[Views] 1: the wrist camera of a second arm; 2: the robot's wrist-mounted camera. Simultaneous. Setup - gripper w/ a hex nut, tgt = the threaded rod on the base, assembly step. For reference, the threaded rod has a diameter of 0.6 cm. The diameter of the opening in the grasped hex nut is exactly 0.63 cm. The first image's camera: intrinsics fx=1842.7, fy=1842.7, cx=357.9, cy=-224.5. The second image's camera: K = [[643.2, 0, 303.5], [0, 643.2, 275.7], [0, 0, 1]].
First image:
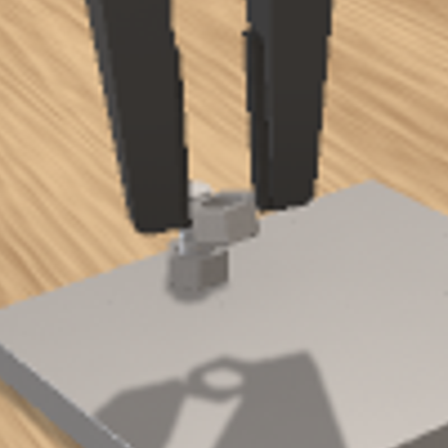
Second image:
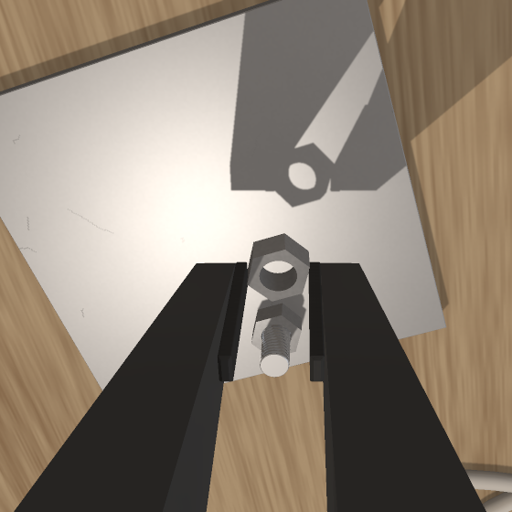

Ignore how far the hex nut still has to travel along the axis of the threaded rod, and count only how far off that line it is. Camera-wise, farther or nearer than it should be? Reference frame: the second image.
Nearer
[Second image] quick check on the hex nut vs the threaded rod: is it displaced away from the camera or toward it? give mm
toward the camera, 25.2 mm
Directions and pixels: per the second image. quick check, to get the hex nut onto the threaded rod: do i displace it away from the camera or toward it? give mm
away from the camera, 25.2 mm
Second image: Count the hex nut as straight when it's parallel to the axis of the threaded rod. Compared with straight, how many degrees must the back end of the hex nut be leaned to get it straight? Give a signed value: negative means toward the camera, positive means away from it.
-8°
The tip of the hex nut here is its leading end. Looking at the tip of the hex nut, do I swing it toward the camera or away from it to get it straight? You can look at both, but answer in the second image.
Away
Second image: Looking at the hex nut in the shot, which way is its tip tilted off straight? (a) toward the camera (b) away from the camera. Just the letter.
a
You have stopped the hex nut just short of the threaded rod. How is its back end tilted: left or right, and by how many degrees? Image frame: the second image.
Right, 3°
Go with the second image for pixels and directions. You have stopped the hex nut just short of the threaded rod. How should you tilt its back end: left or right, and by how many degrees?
Left, 3°
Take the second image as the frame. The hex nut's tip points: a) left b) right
a
